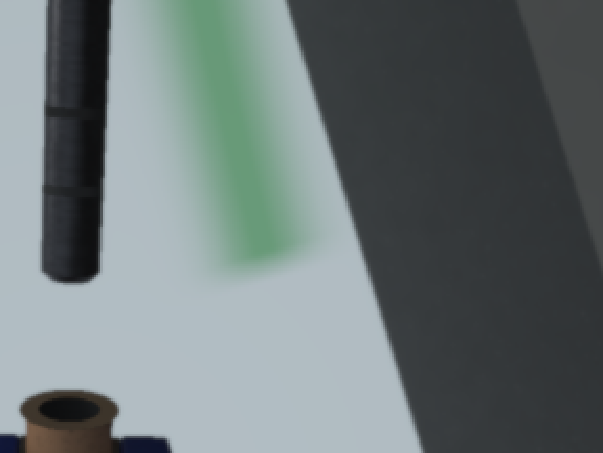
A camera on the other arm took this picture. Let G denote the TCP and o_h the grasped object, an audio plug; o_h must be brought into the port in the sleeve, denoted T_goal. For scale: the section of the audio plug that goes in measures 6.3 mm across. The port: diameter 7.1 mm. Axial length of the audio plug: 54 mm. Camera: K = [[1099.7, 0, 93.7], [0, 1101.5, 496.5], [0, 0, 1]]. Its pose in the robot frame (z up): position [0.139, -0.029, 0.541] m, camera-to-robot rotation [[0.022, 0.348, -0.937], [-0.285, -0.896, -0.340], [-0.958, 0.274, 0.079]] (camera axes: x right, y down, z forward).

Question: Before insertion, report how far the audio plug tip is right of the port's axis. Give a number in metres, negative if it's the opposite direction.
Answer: -0.0001

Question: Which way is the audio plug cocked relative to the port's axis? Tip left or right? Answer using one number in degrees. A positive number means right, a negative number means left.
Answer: -1.3

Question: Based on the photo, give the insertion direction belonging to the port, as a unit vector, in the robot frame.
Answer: [-0.14, -0.94, 0.30]

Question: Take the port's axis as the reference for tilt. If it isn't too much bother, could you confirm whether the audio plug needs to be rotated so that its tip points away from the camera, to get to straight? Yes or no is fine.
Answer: Yes

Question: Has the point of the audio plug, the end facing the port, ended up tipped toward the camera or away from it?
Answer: Toward the camera

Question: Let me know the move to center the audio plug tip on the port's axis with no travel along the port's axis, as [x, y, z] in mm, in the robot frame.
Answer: [-0.3, 0.0, -0.1]

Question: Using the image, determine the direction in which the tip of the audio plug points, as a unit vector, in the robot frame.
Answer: [-0.03, -0.95, 0.32]

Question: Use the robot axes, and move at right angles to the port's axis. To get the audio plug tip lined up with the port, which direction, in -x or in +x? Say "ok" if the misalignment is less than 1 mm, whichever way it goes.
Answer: ok

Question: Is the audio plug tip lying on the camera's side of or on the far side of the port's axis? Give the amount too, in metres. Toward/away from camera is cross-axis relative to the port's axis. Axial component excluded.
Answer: 0.0003 m to the camera's side

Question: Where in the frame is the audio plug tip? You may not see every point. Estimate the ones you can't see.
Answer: (70, 280)

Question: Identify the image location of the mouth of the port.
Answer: (69, 409)

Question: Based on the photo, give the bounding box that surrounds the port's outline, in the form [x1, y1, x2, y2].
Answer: [38, 397, 100, 422]

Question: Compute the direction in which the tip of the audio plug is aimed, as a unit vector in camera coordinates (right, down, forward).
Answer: [-0.04, 0.93, 0.38]

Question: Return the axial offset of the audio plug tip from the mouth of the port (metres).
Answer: 0.0152

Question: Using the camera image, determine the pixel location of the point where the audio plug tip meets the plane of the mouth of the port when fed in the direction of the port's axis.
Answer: (68, 410)

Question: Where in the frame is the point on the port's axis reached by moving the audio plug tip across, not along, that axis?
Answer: (70, 279)
